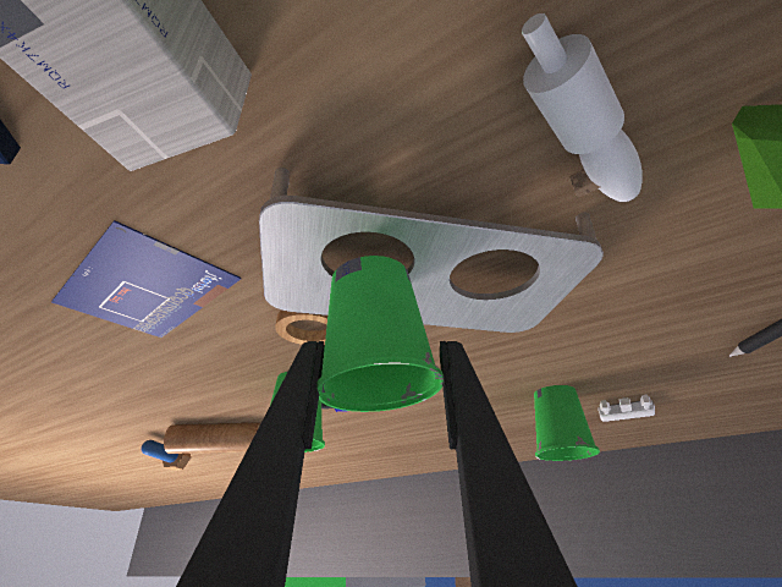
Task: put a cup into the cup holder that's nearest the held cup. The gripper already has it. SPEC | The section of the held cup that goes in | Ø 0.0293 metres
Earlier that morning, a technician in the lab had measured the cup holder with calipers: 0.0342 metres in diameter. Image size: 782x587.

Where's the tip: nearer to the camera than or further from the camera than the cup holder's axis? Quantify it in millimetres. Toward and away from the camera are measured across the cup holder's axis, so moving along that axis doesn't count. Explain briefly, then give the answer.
Tip at (370, 279), cup holder at (367, 262)
Gap along the axis ≈ 1.6 mm
Pushed straight in, it lands at (370, 276)
Its miss has a component of 13.9 px further from the camera
Scale that way ≈ 1.54 px/mm
Offset = 13.9 / 1.54 = 9.0 mm
Answer: 9.0 mm further
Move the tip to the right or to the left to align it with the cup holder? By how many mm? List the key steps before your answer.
Tip at (370, 279), cup holder at (367, 262)
Gap along the axis ≈ 1.6 mm
Pushed straight in, it lands at (370, 276)
Its miss has a component of 3.0 px to the right
Scale that way ≈ 2.68 px/mm
Offset = 3.0 / 2.68 = 1.1 mm
Answer: 1.1 mm left
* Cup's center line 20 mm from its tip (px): (374, 325)
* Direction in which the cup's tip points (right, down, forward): [-0.10, -0.83, 0.54]
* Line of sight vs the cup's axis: 55 degrees
